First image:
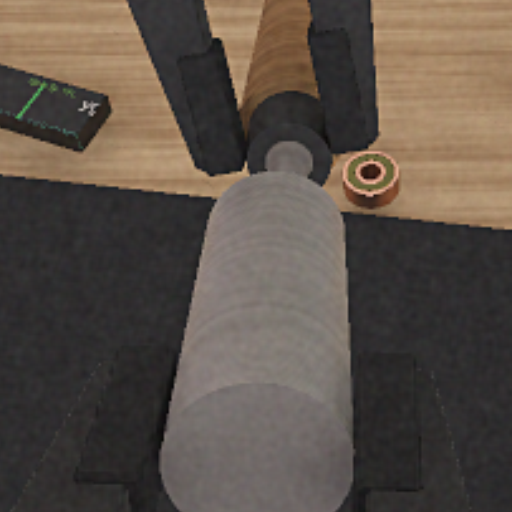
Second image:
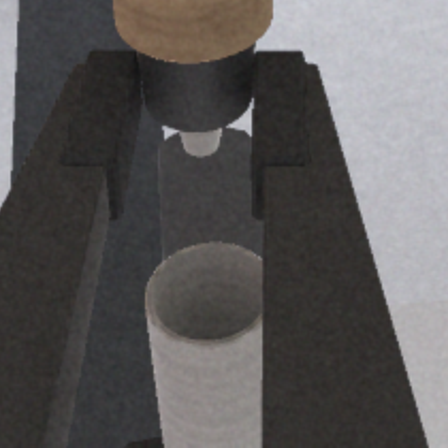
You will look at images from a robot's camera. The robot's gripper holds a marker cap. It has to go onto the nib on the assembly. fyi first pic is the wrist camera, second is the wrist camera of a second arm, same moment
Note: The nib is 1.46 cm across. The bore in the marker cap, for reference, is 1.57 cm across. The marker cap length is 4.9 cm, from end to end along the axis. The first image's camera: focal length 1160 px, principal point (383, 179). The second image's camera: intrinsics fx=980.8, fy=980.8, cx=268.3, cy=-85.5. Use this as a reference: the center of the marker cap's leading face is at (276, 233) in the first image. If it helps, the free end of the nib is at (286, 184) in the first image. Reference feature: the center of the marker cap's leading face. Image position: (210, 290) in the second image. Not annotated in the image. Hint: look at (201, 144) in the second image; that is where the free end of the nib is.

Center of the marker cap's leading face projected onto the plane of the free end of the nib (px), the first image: (285, 160)
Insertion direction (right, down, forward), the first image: [-0.03, -0.42, 0.90]
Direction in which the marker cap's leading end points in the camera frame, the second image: [-0.03, -0.88, -0.47]
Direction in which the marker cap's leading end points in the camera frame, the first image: [-0.05, -0.39, 0.92]
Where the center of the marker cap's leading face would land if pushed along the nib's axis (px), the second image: (204, 165)
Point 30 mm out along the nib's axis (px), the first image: (275, 287)
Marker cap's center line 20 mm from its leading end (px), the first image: (270, 309)

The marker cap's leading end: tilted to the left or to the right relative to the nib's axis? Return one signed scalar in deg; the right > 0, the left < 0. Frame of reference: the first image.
-1

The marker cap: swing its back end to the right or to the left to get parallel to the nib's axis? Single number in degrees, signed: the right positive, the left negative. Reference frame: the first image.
-1

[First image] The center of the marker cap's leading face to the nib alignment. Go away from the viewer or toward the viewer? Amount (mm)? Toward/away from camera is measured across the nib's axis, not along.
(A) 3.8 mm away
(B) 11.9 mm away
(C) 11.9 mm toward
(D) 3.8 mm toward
A

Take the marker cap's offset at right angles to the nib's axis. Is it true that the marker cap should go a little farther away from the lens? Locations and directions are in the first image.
Yes

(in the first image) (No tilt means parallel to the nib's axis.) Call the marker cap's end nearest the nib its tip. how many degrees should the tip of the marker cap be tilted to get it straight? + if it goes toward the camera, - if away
+2°
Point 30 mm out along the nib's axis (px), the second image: (209, 302)

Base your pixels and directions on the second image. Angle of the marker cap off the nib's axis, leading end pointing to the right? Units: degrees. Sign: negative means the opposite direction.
-2
